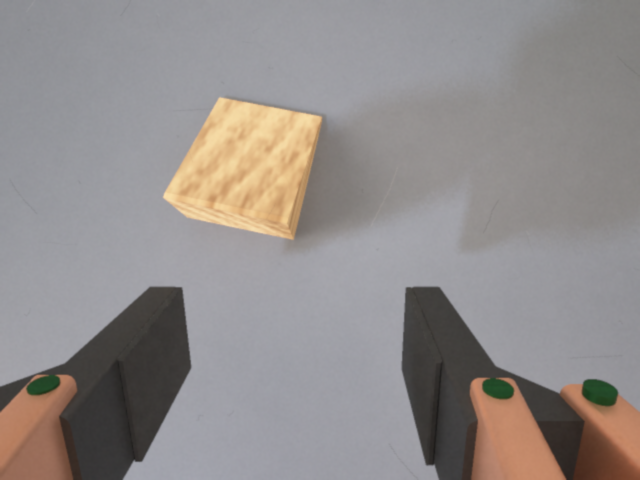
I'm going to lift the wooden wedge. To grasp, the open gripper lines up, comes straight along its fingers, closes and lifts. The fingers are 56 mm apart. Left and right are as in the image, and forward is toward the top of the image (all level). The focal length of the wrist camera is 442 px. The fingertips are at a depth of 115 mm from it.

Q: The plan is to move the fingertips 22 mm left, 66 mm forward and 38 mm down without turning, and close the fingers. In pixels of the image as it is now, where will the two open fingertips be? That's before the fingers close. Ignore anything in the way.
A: (172, 150) and (320, 149)

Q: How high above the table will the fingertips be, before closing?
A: 16 mm

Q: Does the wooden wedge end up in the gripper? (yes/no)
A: yes

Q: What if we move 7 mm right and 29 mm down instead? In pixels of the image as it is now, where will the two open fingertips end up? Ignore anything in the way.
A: (239, 330) and (412, 330)

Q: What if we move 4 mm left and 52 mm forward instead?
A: (184, 141) and (380, 140)

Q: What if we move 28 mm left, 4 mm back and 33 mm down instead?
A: (135, 342) and (302, 343)

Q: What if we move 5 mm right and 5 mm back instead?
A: (206, 346) and (424, 347)

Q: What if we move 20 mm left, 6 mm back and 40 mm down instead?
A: (166, 347) and (327, 347)

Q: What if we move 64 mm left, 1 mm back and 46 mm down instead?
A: (54, 332) and (206, 333)
